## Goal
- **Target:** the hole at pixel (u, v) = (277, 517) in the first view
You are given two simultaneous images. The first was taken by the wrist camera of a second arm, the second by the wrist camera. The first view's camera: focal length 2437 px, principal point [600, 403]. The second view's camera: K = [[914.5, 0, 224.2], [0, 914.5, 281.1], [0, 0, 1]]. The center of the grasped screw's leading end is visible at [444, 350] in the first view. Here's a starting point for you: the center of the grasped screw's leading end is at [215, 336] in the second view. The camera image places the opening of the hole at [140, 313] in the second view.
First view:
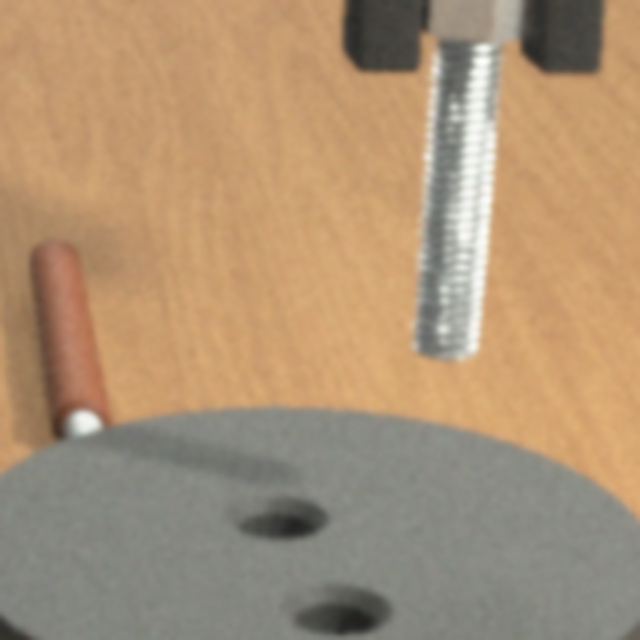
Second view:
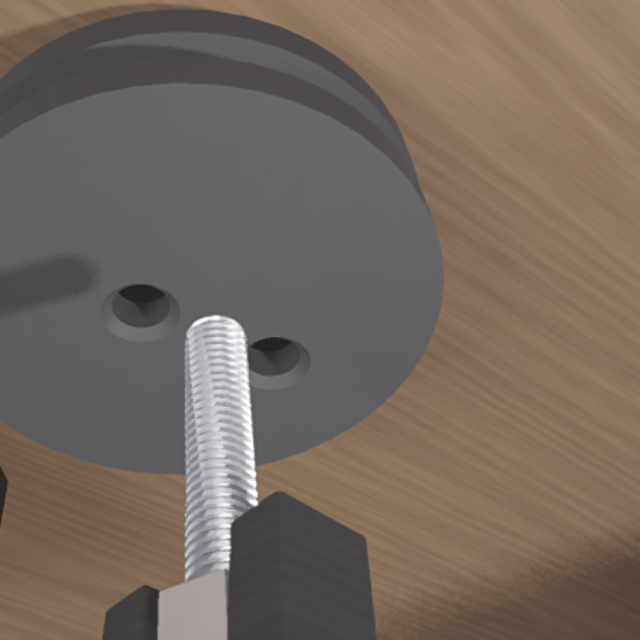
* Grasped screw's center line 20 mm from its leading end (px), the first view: [457, 188]
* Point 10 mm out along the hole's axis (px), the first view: [281, 440]
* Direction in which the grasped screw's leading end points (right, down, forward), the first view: [-0.10, 0.93, 0.35]
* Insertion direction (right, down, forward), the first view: [-0.10, 0.93, 0.37]
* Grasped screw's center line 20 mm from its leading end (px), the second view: [219, 457]
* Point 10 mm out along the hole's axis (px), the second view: [138, 358]
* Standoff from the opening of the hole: 21.3 mm
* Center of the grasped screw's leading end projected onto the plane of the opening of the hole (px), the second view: [211, 235]
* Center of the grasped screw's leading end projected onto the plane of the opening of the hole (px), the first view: [431, 513]
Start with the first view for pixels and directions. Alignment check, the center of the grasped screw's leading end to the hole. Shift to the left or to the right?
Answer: Left
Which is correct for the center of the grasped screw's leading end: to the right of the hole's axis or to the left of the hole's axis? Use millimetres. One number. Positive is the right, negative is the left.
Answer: +18.5
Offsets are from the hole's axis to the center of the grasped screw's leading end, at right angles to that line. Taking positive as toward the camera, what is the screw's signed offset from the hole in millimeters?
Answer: -3.9 mm
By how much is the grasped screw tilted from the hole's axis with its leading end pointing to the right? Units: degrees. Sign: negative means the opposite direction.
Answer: 0
